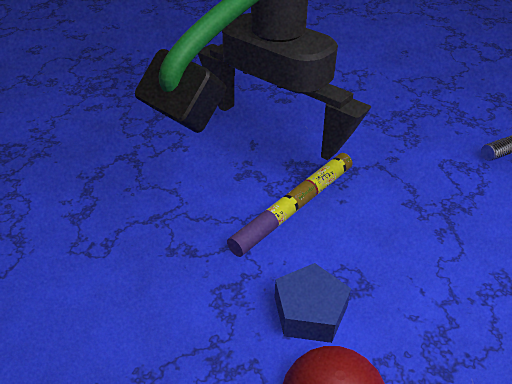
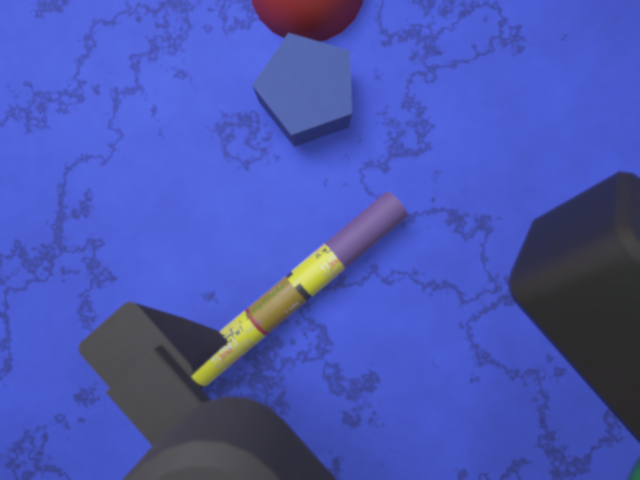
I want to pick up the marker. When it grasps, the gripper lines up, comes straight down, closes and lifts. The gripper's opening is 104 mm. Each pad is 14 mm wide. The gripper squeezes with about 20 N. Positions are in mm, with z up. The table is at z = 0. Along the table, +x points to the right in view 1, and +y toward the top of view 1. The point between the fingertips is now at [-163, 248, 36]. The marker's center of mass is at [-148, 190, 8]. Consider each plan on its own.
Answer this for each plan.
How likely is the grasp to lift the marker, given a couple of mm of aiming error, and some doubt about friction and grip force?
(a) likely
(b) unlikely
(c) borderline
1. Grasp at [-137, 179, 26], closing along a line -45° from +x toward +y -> b
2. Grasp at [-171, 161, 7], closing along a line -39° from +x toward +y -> a
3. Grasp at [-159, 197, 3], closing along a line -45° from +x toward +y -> a
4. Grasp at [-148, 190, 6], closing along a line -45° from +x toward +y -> a
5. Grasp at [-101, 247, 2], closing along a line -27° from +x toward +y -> c
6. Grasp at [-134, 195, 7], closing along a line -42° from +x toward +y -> a
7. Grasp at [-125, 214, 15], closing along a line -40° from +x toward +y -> b
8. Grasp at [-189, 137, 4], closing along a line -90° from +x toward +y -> b
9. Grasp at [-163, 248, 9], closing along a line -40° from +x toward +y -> b
